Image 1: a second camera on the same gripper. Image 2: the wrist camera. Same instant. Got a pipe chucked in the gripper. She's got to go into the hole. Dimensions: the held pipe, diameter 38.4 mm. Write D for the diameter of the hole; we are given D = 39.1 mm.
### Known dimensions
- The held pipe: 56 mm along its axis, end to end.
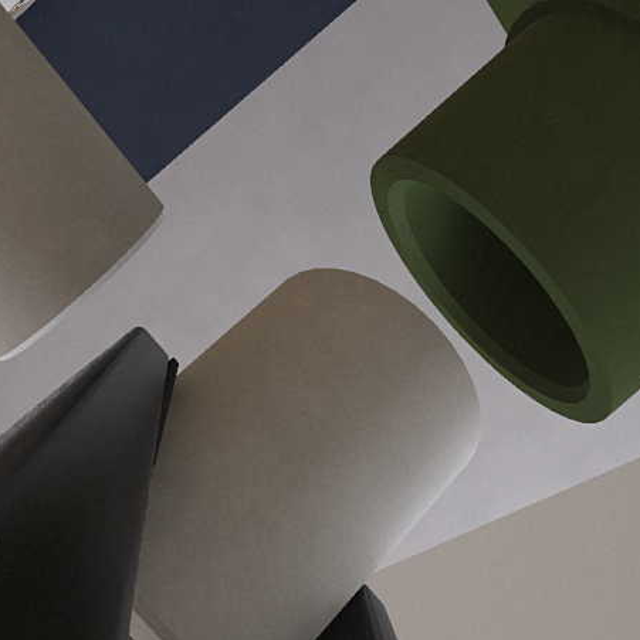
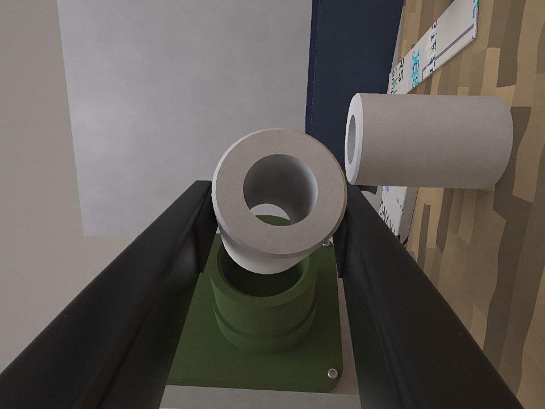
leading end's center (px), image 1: (366,380)
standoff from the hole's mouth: 21.4 mm
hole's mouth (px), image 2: (263,256)
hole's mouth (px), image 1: (483,295)
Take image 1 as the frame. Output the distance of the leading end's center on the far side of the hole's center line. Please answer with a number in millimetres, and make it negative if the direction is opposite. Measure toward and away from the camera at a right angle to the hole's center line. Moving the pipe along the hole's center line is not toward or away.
-0.7
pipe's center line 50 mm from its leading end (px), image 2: (278,195)
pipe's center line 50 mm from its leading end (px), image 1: (140,608)
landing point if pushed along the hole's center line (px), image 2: (267,256)
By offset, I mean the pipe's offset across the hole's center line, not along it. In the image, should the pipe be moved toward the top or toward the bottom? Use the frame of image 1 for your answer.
Bottom
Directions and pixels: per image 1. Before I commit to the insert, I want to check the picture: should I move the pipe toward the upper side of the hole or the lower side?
Move it toward the lower side in the picture.
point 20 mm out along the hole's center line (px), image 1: (381,384)
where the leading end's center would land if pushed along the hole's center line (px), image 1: (476,285)
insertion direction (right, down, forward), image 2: [0.01, 0.67, 0.74]
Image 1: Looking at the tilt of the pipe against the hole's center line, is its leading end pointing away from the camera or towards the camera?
away
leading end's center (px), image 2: (266,227)
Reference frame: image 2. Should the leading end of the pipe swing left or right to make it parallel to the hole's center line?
right
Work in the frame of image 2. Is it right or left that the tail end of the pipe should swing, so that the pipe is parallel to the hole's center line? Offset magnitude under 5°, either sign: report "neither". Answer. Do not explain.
neither
